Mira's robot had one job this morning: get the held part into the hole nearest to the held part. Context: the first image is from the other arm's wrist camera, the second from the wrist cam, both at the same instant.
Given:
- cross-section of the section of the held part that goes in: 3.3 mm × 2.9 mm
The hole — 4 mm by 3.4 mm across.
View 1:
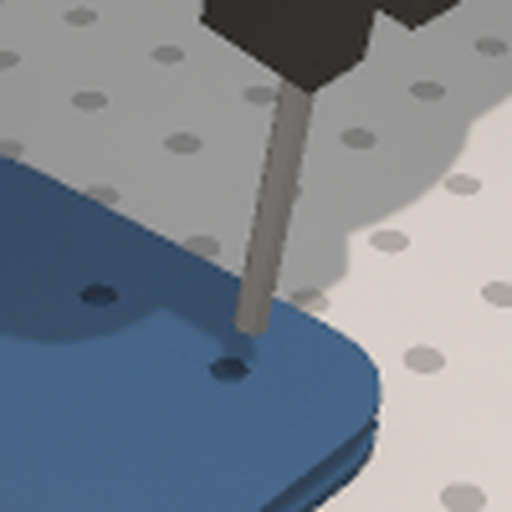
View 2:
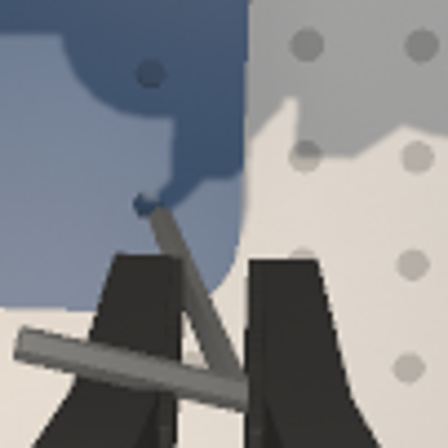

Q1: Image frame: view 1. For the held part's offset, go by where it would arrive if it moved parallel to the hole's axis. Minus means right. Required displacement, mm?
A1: 1.7 mm

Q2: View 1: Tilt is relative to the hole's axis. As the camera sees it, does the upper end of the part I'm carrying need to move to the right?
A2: No

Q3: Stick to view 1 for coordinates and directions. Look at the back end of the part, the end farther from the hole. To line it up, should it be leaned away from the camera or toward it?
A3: Toward it

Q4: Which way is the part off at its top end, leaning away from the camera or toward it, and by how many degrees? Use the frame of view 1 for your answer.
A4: Away from the camera, 6°

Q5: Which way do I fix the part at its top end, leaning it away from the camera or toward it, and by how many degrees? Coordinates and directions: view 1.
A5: Toward the camera, 6°

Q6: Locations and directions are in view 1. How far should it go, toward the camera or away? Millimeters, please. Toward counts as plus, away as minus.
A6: +1.0 mm

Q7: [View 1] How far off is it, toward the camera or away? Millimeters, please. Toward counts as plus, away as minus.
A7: -1.0 mm
